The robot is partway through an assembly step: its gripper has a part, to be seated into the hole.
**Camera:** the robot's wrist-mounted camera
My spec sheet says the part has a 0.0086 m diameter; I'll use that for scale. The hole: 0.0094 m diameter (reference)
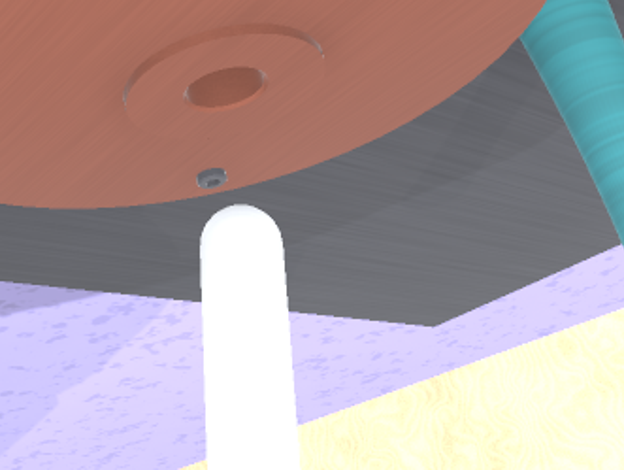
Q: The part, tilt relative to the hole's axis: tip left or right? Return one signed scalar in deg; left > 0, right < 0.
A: -10

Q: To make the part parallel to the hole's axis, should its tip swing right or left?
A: Left

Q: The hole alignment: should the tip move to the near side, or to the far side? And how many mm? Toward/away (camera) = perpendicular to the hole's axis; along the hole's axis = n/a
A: 4.0 mm to the far side

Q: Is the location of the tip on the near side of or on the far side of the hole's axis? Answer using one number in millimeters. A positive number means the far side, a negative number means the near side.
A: -4.0

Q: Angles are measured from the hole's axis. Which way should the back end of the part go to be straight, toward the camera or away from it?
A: Away from the camera, by 2°.

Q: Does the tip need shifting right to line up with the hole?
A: Yes

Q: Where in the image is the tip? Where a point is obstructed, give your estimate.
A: x=239, y=208

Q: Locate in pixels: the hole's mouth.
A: x=225, y=90

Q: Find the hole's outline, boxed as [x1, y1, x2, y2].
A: [186, 69, 265, 110]

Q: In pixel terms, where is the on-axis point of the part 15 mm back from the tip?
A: x=247, y=350

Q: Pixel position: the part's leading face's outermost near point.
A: x=237, y=201

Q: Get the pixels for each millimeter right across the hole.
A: 8.5

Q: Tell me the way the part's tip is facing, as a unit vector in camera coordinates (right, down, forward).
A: [0.00, -0.83, 0.55]

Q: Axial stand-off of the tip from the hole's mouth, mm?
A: 16.3 mm

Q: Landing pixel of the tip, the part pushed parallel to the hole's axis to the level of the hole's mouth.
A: x=207, y=78

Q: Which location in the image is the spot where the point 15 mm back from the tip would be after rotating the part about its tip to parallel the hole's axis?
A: x=273, y=348

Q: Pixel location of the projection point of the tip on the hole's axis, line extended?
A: x=258, y=218
